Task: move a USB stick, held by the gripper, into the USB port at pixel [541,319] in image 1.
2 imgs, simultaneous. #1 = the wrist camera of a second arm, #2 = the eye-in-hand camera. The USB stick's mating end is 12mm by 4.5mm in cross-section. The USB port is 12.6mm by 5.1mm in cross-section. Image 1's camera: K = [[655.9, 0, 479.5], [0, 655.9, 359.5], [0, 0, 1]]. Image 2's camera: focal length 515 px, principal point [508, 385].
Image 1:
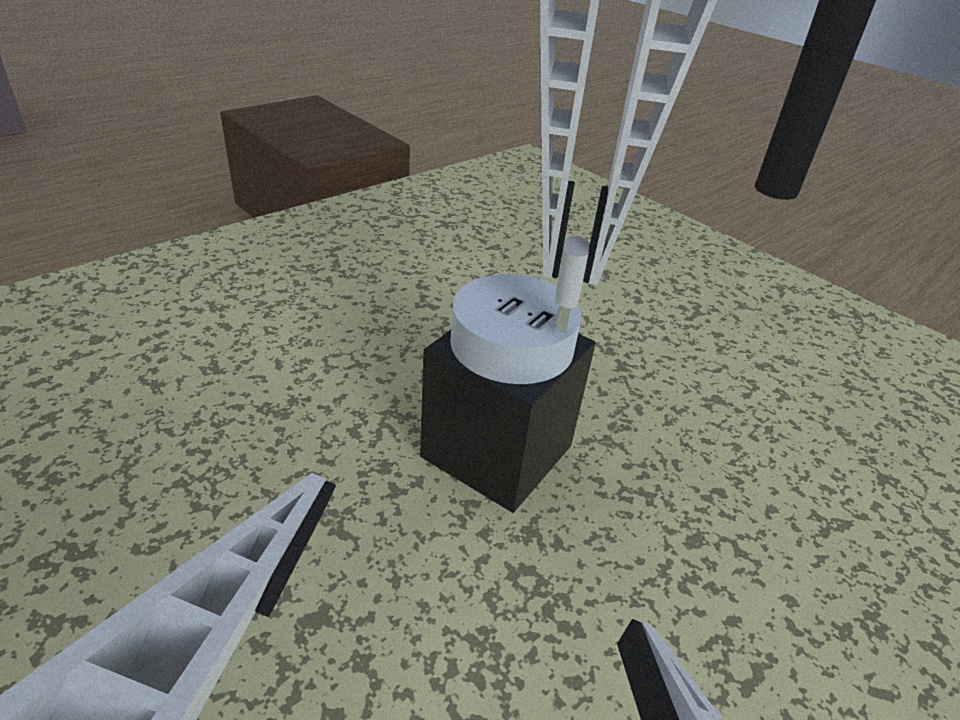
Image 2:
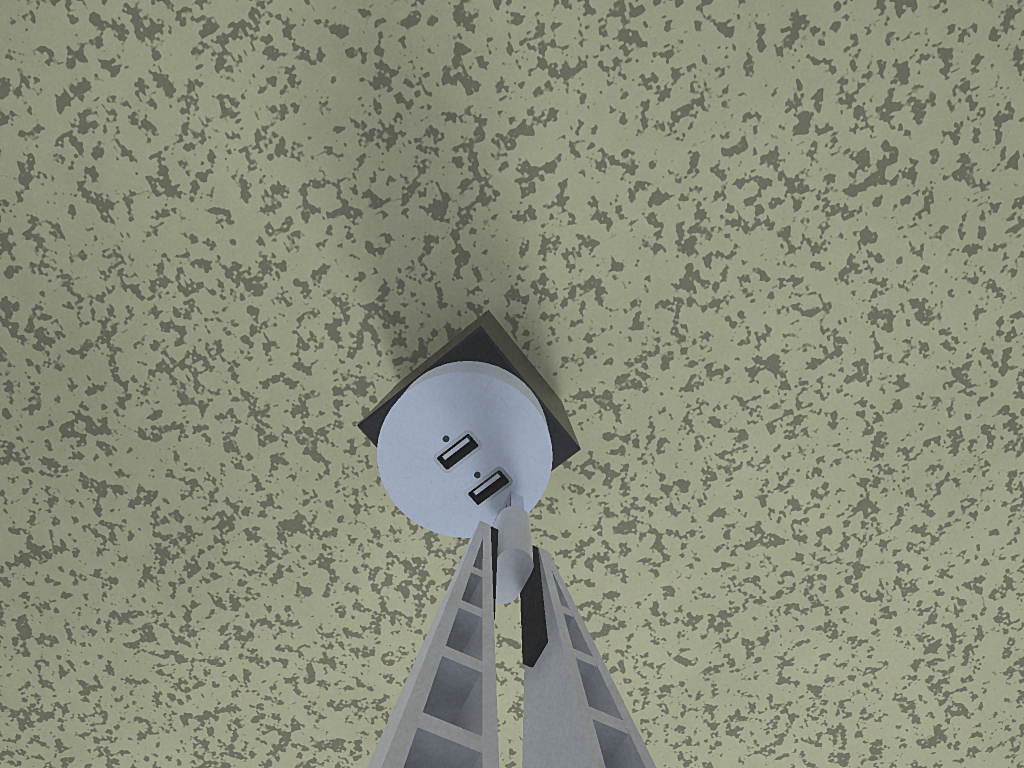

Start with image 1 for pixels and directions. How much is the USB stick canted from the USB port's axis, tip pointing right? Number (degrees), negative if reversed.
0

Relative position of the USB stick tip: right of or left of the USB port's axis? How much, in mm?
Right, 8.2 mm

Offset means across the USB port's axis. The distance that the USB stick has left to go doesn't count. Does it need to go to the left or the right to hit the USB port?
left

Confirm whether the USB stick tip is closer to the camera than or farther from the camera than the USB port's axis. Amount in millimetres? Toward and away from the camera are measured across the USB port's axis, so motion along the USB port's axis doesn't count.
Closer, 3.0 mm

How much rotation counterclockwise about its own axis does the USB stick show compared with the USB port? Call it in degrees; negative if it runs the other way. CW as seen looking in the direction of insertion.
25

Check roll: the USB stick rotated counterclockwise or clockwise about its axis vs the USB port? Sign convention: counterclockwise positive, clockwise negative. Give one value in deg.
25
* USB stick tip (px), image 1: [561, 323]
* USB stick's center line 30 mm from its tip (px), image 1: [574, 256]
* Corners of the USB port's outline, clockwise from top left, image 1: [527, 324], [543, 310], [554, 315], [538, 329]
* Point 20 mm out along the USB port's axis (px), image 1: [548, 276]
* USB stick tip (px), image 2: [508, 510]
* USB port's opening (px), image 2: [488, 487]
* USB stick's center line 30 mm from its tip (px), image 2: [508, 566]
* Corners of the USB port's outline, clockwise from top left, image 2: [467, 493], [499, 469], [509, 481], [477, 505]
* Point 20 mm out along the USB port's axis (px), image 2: [485, 518]
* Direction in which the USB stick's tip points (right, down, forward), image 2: [0.00, -0.22, 0.98]
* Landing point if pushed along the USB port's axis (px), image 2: [508, 507]
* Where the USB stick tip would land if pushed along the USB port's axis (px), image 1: [560, 327]

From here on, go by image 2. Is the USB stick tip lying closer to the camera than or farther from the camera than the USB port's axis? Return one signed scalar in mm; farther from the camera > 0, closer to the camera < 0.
6.2

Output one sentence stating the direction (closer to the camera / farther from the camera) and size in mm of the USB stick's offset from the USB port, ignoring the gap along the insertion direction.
The USB stick is 6.2 mm farther from the camera.

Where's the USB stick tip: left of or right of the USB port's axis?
Right

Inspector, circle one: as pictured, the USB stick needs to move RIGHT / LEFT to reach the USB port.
Left
